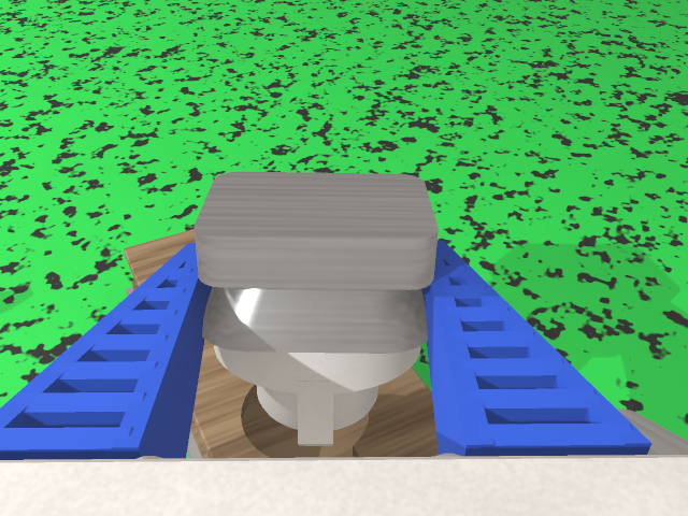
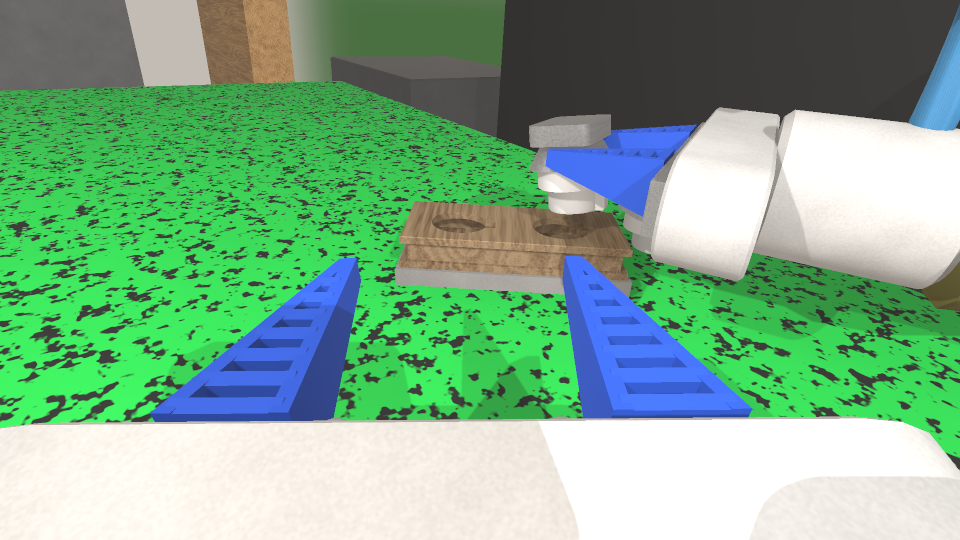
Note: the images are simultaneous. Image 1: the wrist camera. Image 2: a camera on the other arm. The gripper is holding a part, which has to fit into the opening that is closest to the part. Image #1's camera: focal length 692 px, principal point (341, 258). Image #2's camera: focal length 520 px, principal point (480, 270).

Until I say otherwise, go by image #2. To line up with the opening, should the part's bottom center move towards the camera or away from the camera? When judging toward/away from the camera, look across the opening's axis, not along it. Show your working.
Image #2: bottom at (573, 207), opening at (560, 228)
Image #1: bottom at (317, 392), opening at (305, 409)
Let g be the gap along the axis, d the offset away from image #2's camera, and s the offset to the right in image #2
s ≈ 5.3 mm
In image #2 it looks 11.0 mm out along the axis: 0.93 g + 0.37 d = 11.0
In image #1 it looks 2.8 mm across the axis (right is positive): 0.98 d + 0.21 s = 2.8
Solving: g = 11.1 mm, d = 1.7 mm
Final answer: Towards

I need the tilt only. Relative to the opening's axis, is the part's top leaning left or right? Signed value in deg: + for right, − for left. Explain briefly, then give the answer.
Bottom at (573, 207)
30 mm back along its center line: (571, 148)
If it were straight, that would be at (581, 149)
The difference has a component of 10.1 px left
At about 2.07 px/mm, that's 10.1 / 2.07 = 4.9 mm
Its top leans asin(4.9 / 30) = 9° that way, so its bottom points right
Final answer: -9

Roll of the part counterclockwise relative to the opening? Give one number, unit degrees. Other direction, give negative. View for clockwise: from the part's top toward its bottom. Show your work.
Across its bottom, its midline runs from (548, 207) to (600, 208)
Matched to the opening, that would run from (546, 210) to (601, 205)
So it's rolled about 27° clockwise
Final answer: -27

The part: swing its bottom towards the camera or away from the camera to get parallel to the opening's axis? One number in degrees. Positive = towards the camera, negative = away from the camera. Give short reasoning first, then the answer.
If it were straight, the part would be seen about 71° from end-on
It's seen about 75° from end-on
Its top leans 75 - 71 = 4° away from the camera, so its bottom points towards the camera
Final answer: -4

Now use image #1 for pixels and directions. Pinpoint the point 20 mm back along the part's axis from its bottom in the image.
(317, 312)

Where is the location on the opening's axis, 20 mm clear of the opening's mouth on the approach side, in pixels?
(301, 347)

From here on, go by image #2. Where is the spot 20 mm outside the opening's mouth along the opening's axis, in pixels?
(565, 191)

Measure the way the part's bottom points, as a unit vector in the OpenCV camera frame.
[0.09, 0.93, 0.35]

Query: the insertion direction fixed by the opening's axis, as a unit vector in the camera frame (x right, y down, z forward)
[-0.05, 0.89, 0.45]

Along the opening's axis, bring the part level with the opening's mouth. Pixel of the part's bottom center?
(570, 228)

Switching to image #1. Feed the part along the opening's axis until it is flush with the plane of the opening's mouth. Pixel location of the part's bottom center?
(319, 426)

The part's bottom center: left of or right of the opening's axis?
Right

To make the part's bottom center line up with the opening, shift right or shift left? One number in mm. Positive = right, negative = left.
-2.9

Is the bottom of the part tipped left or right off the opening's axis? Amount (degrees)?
2° left
